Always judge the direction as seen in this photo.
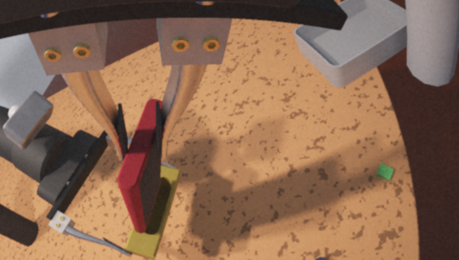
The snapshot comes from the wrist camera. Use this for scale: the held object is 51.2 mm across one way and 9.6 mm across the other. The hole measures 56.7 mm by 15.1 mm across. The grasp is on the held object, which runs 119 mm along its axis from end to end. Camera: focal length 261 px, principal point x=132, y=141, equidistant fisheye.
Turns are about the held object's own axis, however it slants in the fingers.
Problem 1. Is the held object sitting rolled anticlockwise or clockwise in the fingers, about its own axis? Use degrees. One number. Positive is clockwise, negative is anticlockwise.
20
